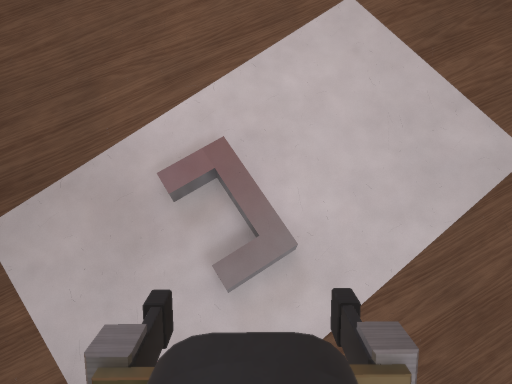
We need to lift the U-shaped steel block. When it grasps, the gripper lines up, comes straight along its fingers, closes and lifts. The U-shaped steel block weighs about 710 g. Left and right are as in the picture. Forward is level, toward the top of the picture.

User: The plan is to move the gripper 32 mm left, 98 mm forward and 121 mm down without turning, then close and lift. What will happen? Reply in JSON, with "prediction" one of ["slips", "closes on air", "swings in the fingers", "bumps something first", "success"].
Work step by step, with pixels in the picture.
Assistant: Open fingertips: (171, 196) and (256, 195)
Their height above the table: 12 mm
Way in: a finger hits the U-shaped steel block at (258, 210).
Answer: {"prediction": "bumps something first"}

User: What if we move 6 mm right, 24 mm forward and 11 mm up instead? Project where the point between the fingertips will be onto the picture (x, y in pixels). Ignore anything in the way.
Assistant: (266, 251)

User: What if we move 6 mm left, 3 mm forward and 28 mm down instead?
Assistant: (240, 306)

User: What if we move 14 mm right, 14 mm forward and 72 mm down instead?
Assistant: (273, 293)

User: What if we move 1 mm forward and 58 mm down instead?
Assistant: (252, 314)

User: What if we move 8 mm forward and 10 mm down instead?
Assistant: (252, 294)

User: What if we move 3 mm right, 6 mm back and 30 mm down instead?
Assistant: (258, 325)

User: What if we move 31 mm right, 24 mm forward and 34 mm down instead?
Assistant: (308, 268)

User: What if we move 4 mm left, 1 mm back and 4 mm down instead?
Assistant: (243, 313)
